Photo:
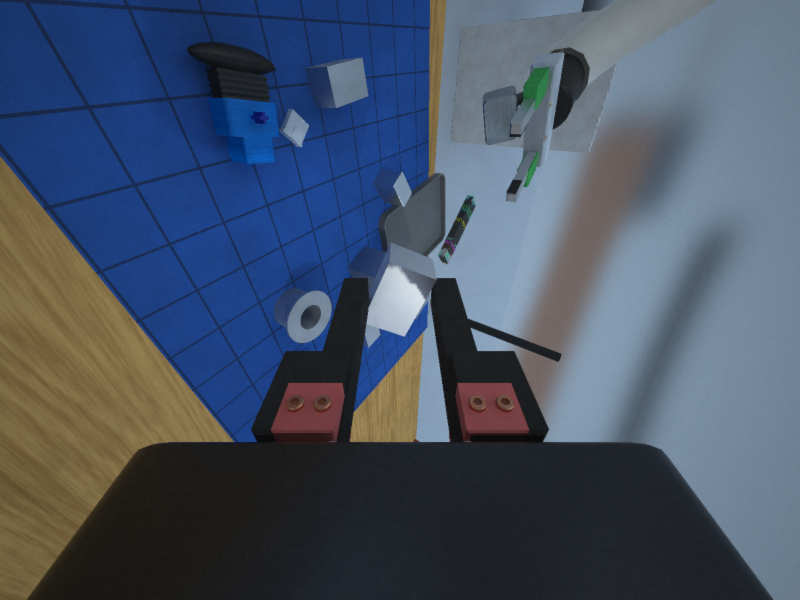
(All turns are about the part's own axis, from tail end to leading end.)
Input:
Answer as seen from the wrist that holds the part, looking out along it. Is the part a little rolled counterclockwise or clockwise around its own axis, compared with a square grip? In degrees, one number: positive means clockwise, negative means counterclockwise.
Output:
23

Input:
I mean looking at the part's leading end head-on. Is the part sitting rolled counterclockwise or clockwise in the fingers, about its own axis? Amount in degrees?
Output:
23 deg counterclockwise

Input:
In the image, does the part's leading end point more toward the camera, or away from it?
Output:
Away

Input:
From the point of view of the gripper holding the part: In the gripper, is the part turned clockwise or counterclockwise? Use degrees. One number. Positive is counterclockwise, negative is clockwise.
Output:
-23
